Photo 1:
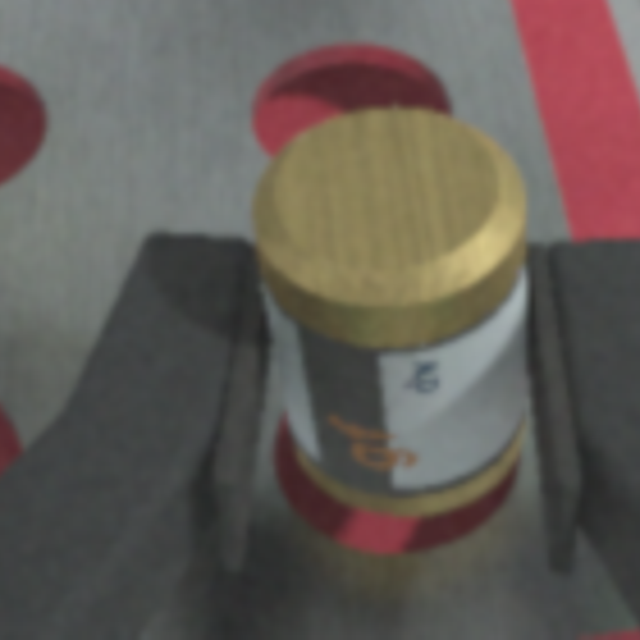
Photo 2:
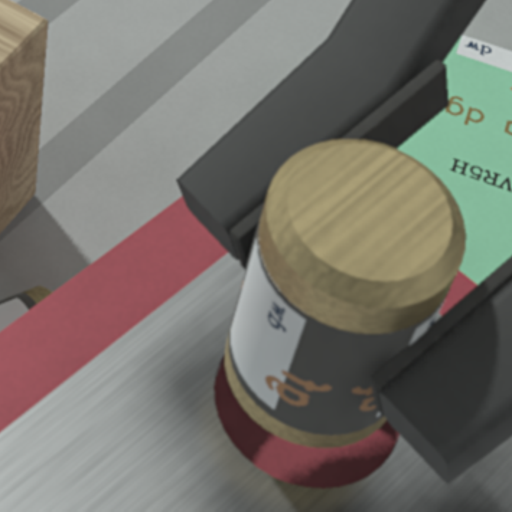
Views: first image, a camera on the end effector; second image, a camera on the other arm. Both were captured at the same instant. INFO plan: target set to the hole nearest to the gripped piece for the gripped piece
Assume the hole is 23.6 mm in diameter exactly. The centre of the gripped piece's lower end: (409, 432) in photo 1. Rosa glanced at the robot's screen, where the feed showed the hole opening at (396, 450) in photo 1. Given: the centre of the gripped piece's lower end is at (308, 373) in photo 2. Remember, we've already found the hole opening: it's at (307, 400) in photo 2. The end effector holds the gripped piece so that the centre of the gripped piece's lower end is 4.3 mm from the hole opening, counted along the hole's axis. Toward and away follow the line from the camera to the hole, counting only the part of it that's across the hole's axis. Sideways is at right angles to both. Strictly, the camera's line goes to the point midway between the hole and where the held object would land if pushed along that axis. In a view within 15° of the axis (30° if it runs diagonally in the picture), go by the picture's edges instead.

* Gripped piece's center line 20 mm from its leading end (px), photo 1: (397, 311)
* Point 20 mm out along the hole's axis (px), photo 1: (393, 339)
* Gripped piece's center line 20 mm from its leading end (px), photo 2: (339, 290)
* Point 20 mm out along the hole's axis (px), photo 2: (336, 313)
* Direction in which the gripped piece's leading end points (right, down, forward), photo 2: [-0.03, 0.68, 0.74]
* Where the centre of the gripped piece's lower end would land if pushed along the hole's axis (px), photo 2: (303, 391)
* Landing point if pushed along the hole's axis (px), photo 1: (409, 453)
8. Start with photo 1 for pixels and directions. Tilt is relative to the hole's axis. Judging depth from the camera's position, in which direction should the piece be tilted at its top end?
Toward the camera's position
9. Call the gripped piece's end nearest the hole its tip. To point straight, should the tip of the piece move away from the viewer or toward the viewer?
away
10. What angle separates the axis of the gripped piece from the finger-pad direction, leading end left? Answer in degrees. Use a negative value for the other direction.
-3
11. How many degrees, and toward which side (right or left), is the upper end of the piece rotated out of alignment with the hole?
2° to the left
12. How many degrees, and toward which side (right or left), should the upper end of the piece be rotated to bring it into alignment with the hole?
2° to the right
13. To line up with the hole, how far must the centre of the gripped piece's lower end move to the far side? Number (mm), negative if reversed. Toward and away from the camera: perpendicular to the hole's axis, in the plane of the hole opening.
0
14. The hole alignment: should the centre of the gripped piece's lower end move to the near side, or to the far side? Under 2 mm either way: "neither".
neither
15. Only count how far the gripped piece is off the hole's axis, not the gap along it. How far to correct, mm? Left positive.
1 mm
